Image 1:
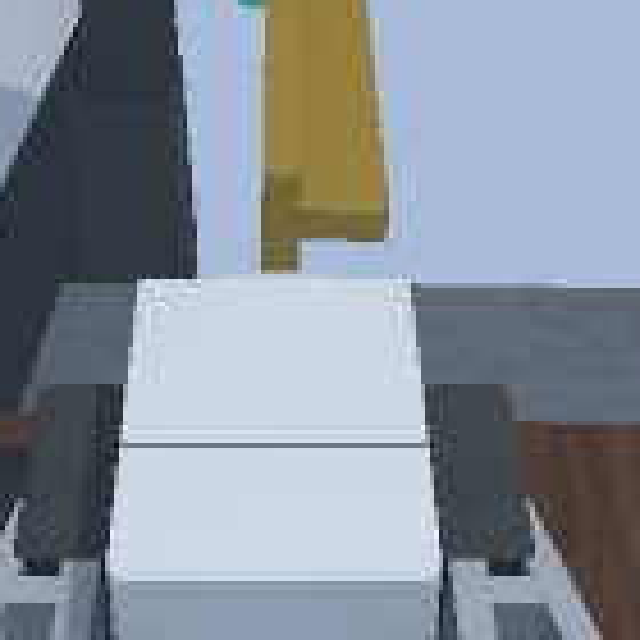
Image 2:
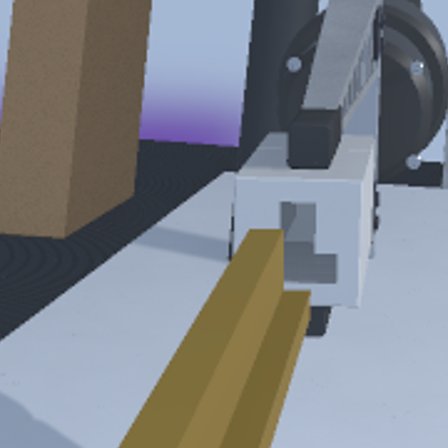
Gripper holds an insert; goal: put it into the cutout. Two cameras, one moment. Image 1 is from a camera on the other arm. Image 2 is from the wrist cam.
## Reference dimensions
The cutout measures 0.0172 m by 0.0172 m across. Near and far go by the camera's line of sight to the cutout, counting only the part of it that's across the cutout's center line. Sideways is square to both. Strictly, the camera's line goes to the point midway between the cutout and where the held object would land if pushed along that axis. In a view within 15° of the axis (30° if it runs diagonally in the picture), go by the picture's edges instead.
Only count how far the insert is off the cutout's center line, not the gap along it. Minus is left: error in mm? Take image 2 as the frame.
-3 mm

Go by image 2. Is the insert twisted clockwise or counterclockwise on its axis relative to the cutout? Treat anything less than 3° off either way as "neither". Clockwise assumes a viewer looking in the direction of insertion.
neither

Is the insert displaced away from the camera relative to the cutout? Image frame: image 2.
No

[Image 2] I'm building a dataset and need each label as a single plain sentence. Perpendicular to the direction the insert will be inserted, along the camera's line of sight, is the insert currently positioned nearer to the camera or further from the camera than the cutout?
It is positioned nearer to the camera.
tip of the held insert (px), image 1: [325, 224]
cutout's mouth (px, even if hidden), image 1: [274, 381]
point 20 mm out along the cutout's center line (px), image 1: [274, 275]
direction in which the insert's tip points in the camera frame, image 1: [0.00, 0.65, -0.76]
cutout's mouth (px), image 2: [297, 242]
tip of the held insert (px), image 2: [267, 271]
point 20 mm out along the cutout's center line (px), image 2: [281, 279]
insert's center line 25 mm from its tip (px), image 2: [237, 334]
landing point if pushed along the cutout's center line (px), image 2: [294, 213]
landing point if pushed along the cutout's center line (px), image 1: [332, 387]
